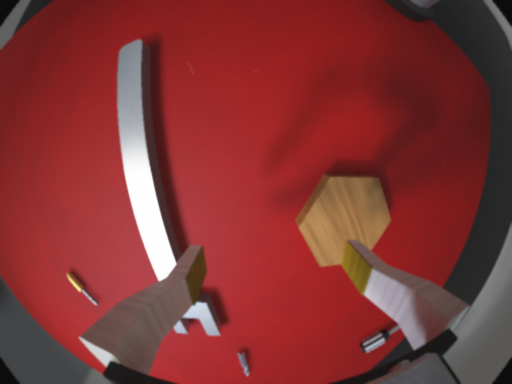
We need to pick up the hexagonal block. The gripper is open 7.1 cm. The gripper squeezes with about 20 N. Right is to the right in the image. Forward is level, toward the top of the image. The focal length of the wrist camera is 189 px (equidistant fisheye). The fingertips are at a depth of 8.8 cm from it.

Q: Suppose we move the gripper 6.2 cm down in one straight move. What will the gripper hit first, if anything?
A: The hexagonal block

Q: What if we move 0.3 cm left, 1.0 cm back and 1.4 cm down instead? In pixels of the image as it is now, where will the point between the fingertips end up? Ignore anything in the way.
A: (268, 259)
